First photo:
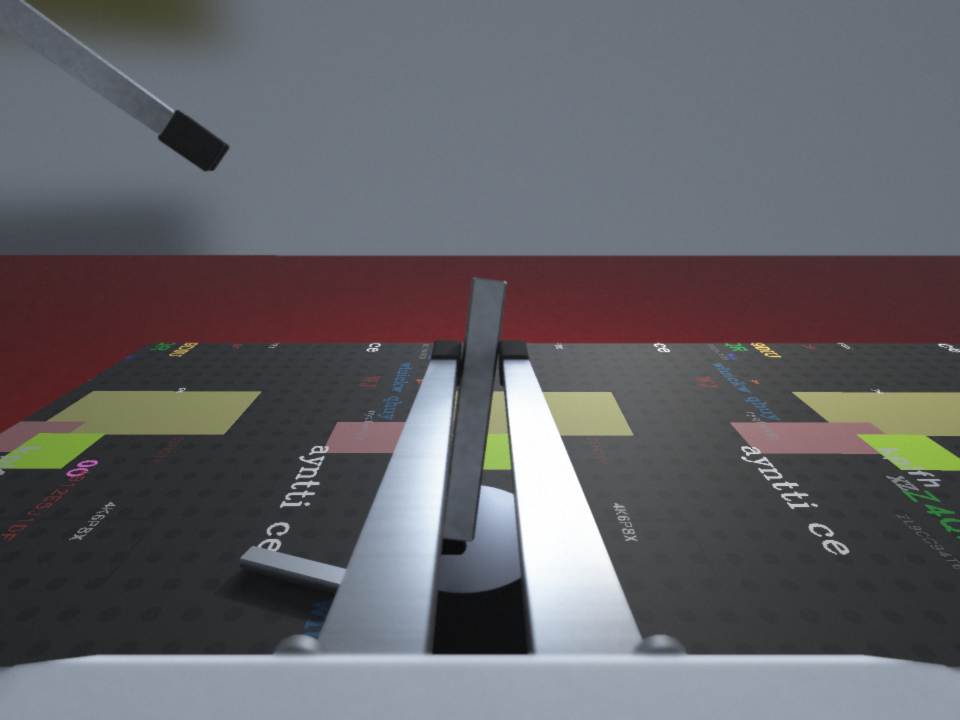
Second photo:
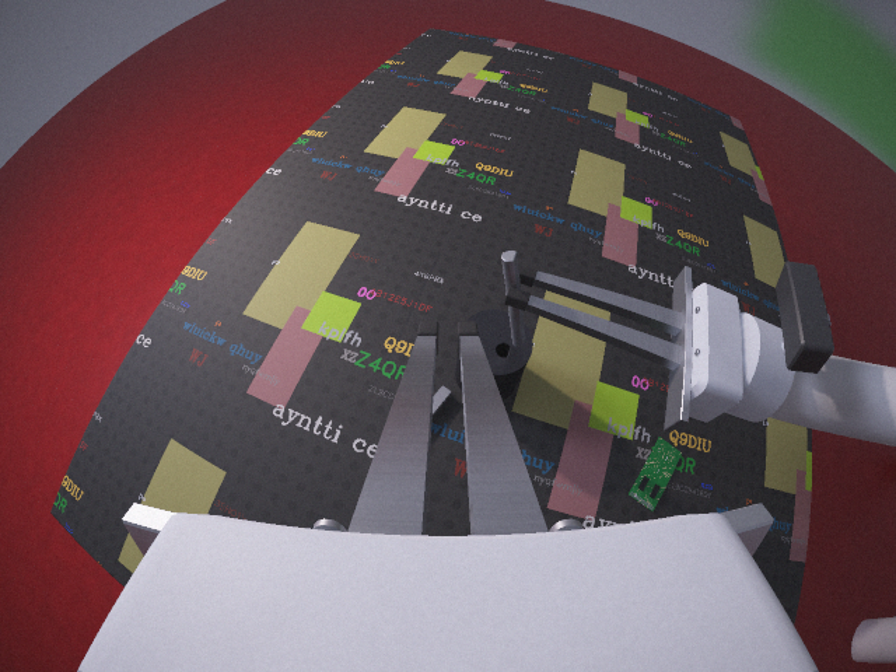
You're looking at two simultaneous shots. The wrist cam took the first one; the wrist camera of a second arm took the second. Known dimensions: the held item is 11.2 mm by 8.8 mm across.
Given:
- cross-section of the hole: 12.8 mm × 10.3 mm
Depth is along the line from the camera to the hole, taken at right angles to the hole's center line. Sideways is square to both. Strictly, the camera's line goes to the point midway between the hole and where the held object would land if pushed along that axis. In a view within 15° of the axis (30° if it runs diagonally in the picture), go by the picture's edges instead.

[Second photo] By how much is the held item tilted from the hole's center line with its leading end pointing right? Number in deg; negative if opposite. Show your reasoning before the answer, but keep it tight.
Leading end at (519, 342)
50 mm back along its center line: (514, 294)
If it were straight, that would be at (534, 306)
The difference has a component of 22.3 px left
At about 1.51 px/mm, that's 22.3 / 1.51 = 14.8 mm
Its rear end leans asin(14.8 / 50) = 17° that way, so its leading end points right
So: 17
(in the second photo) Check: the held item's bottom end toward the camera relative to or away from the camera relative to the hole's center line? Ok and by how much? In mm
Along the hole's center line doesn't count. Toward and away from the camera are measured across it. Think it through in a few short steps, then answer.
The second photo: leading end at (519, 342), hole at (504, 350)
The first photo: leading end at (457, 536), hole at (447, 546)
Let g be the gap along the axis, d the offset away from the second photo's camera, and s the offset to the right in the second photo
s ≈ 9.3 mm
In the second photo it looks 9.3 mm out along the axis: 0.48 g + 0.88 d - 0.03 s = 9.3
In the first photo it looks 2.7 mm out along the axis: 0.77 g - 0.08 d - 0.63 s = 2.7
Solving: g = 11.6 mm, d = 4.6 mm
So: away, 4.6 mm
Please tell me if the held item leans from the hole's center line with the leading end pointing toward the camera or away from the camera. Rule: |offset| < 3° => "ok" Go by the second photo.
toward
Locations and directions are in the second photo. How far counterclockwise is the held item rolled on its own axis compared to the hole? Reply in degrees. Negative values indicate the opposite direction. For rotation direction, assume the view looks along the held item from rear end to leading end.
0
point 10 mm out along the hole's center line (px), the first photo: (446, 522)
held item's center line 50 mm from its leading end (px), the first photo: (476, 384)
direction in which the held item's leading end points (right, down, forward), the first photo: [-0.12, 0.99, 0.08]
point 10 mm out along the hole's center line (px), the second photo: (506, 344)
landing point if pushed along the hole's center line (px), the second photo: (517, 349)
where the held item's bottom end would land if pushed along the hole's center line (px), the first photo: (457, 565)
